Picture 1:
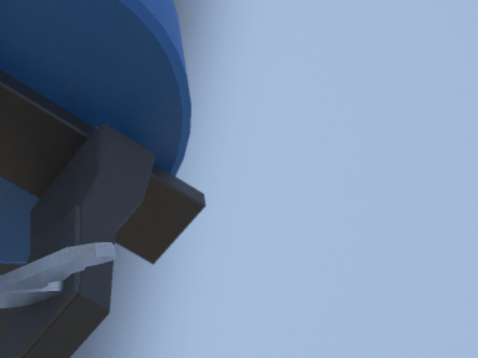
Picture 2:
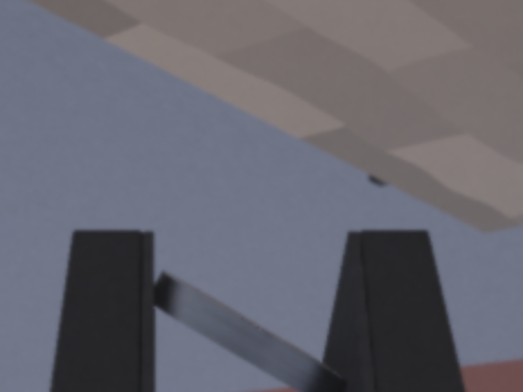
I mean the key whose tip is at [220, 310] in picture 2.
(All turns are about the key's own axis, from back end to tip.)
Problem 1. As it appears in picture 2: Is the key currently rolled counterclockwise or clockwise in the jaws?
clockwise

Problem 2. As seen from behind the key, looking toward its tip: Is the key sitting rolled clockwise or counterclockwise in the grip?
clockwise

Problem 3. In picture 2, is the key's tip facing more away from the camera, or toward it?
away

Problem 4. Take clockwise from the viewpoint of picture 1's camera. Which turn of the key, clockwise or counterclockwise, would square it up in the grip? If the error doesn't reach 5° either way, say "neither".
clockwise
